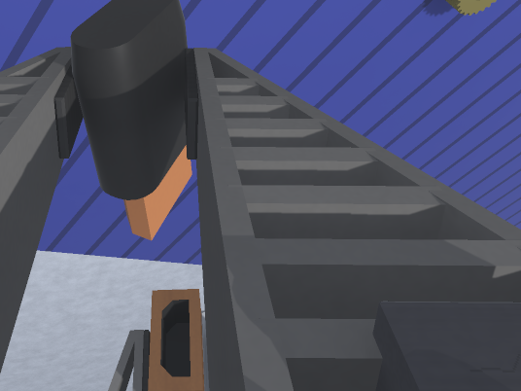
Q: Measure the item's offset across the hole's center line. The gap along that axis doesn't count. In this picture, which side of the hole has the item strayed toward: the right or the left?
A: It has strayed toward the right.

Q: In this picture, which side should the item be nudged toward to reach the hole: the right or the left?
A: It should be nudged toward the left.

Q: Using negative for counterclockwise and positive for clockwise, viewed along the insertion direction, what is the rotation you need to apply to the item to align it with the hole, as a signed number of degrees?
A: -26°

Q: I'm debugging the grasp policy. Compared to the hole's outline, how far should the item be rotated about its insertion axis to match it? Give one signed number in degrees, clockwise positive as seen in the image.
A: -26°

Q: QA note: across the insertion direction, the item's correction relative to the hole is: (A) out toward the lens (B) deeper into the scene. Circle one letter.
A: A

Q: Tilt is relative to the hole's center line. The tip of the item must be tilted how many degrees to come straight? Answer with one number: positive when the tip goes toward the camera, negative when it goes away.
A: -5°

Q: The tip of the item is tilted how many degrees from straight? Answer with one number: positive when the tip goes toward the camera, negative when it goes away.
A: +5°

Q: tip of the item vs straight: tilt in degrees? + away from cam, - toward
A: -5°
